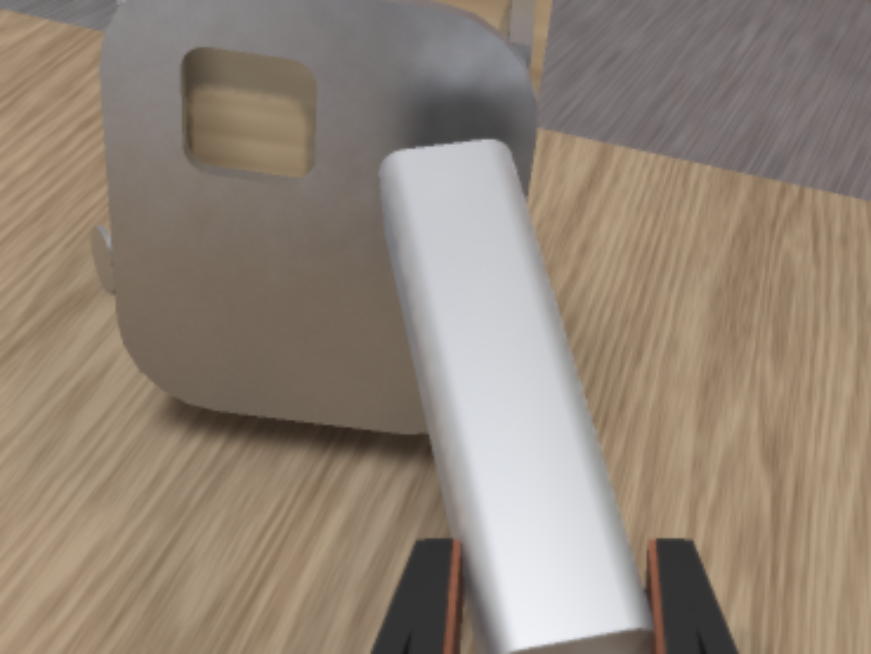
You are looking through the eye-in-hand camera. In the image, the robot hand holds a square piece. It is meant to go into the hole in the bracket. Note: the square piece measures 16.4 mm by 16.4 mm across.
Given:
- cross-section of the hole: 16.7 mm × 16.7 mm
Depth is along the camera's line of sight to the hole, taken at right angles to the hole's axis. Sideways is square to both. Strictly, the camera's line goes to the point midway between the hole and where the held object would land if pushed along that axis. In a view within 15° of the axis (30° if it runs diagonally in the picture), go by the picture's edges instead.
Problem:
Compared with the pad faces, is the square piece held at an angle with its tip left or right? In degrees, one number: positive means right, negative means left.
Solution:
-13
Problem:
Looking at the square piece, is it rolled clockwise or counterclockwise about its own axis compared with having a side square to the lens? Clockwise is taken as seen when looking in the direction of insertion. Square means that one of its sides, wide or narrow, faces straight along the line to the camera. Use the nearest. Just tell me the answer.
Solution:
Clockwise
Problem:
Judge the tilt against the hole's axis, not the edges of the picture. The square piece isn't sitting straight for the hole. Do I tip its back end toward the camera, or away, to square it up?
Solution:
Toward
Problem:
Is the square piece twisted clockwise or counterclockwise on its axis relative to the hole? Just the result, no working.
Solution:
Counterclockwise
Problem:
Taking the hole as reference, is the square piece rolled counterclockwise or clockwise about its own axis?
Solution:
Counterclockwise
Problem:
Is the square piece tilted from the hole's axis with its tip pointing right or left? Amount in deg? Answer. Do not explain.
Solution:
Left, 18°
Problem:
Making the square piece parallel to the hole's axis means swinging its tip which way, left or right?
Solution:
Right
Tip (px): [447, 196]
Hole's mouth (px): [249, 118]
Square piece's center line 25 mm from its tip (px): [485, 344]
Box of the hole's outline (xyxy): [179, 42, 318, 189]
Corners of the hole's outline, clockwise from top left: [179, 42], [318, 63], [313, 189], [183, 170]
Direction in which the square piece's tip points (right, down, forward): [-0.22, -0.82, 0.53]
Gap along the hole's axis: 6 mm
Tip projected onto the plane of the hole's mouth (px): [450, 174]
